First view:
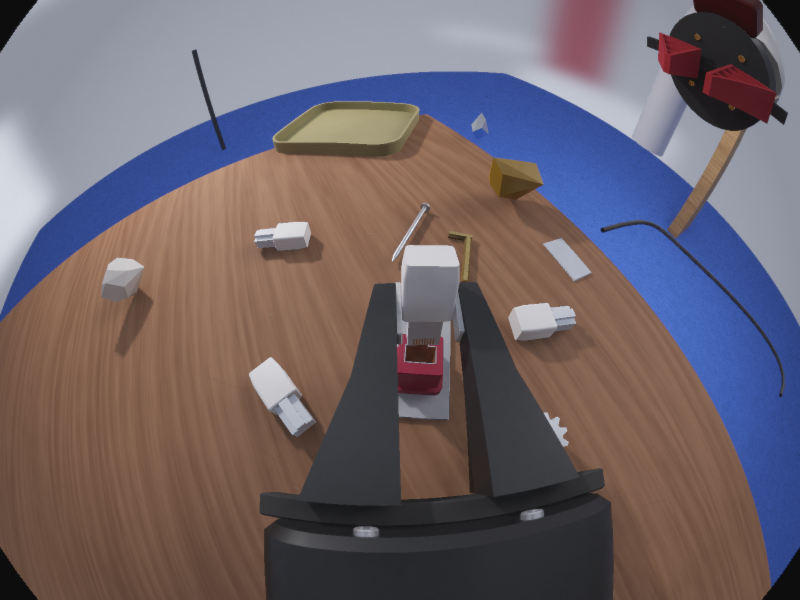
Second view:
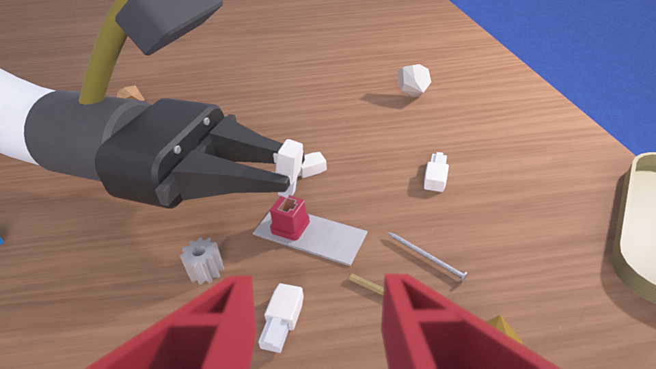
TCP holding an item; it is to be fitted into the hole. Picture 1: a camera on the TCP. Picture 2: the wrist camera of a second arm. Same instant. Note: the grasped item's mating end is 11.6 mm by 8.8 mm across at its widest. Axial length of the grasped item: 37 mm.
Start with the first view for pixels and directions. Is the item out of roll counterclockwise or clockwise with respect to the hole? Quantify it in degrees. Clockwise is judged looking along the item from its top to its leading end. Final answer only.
Counterclockwise, 6 degrees
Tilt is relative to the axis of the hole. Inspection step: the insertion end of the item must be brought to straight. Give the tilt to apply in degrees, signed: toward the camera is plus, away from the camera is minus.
-12°
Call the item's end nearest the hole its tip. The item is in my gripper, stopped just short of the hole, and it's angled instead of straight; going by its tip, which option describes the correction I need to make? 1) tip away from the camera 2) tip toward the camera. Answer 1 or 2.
1
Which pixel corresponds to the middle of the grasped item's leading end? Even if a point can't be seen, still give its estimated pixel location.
(422, 338)
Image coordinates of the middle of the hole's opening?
(420, 354)
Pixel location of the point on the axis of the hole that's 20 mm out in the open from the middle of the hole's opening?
(424, 330)
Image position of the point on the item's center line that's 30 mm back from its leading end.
(429, 274)
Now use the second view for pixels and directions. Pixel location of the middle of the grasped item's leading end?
(286, 190)
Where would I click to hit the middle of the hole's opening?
(287, 204)
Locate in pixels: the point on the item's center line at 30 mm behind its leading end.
(289, 157)
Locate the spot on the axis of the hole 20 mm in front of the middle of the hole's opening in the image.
(283, 182)
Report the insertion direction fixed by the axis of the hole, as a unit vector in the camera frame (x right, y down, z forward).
[0.04, 0.76, 0.65]
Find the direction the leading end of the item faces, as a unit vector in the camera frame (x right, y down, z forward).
[-0.16, 0.69, 0.70]
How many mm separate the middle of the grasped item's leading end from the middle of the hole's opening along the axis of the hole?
12.8 mm
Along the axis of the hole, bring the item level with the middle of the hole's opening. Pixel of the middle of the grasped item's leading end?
(288, 204)
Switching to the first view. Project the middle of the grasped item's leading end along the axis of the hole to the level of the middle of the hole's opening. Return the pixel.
(420, 352)
